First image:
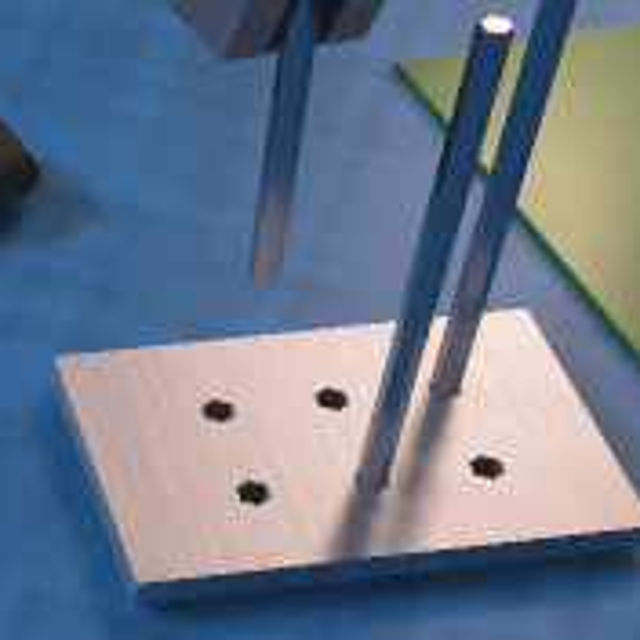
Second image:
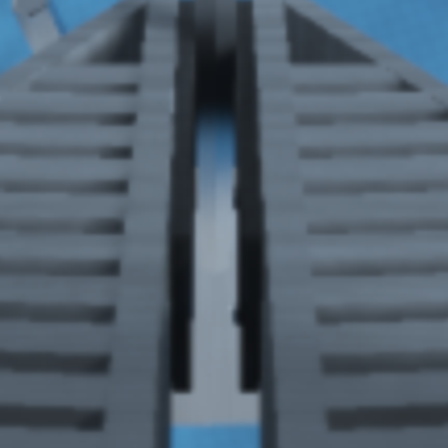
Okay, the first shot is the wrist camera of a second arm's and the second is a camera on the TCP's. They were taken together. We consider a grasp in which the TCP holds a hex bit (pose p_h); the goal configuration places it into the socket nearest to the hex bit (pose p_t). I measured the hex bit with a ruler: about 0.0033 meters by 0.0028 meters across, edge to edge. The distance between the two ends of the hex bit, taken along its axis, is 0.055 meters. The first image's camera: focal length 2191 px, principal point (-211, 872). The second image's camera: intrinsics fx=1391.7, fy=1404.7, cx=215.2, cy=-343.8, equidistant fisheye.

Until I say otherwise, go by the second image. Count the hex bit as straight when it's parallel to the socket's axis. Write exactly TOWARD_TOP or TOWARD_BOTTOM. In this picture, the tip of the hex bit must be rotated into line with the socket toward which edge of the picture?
TOWARD_TOP
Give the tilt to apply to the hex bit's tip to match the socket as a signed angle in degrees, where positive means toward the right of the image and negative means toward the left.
+5.6°
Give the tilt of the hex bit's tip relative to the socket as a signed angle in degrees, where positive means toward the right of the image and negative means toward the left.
-5.6°
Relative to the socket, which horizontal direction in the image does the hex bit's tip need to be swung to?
Right
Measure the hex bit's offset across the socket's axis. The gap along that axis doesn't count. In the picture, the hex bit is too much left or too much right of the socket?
Too much left
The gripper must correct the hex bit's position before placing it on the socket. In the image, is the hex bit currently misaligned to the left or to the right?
To the left
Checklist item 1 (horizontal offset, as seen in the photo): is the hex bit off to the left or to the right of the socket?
Left
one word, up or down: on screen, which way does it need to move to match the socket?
down
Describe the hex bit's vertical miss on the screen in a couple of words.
Too far up
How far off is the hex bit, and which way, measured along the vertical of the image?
1.0 mm toward the top
